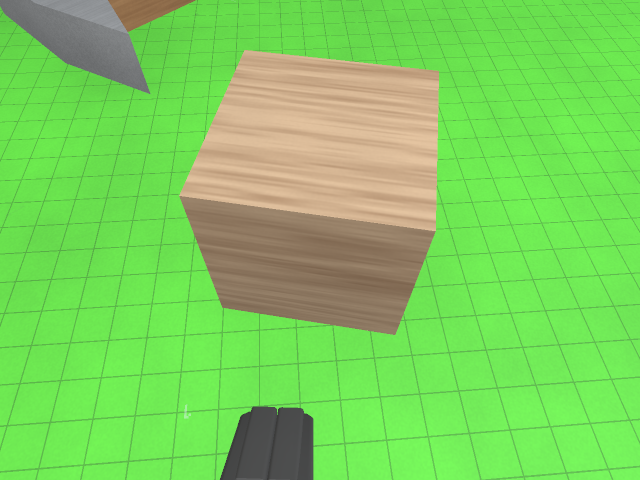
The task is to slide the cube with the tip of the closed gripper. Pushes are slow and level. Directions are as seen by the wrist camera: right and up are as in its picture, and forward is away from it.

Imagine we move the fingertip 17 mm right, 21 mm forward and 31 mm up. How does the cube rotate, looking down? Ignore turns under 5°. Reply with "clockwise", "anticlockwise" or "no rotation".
anticlockwise

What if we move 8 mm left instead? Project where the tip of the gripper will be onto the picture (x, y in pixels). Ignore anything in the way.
[244, 418]

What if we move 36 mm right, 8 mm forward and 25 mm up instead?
[414, 311]

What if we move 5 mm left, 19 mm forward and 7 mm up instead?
[265, 369]
